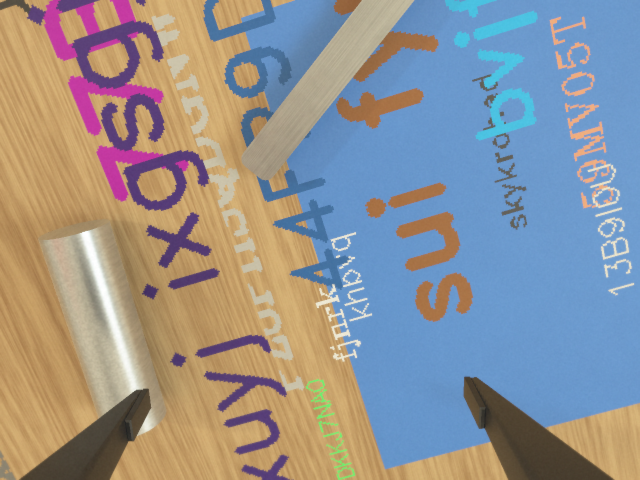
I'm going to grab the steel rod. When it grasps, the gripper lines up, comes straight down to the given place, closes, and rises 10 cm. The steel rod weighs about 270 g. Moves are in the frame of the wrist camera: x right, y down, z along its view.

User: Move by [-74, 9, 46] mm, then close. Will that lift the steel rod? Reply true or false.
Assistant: true
